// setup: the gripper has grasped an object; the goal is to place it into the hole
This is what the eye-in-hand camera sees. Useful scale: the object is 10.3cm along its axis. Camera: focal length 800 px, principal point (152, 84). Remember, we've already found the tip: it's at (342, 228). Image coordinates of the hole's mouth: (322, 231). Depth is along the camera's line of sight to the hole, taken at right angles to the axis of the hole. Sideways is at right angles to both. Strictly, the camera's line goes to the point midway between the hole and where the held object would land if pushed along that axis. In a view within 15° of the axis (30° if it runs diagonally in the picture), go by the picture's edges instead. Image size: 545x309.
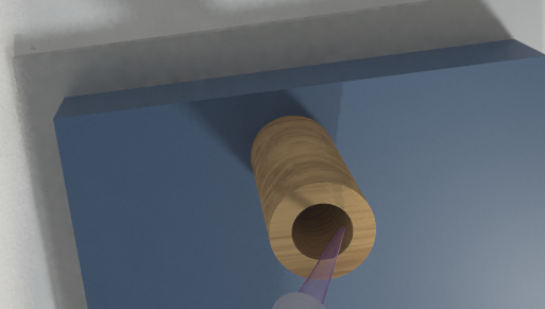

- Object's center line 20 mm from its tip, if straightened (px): (364, 274)
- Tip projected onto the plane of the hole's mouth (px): (342, 227)
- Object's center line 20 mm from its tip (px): (322, 272)
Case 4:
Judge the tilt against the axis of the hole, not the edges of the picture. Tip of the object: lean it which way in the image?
Left
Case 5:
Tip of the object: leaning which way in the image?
Right
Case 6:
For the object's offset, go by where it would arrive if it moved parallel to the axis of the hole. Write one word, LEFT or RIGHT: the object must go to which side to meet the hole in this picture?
LEFT
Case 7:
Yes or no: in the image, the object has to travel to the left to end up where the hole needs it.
Yes
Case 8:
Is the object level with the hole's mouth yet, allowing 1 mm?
Yes
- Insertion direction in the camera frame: [0.04, -0.25, 0.97]
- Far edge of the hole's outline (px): (333, 257)
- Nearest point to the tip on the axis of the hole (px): (322, 232)
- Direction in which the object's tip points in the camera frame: [0.40, -0.25, 0.88]
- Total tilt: 21°
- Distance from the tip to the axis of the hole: 4.2 mm
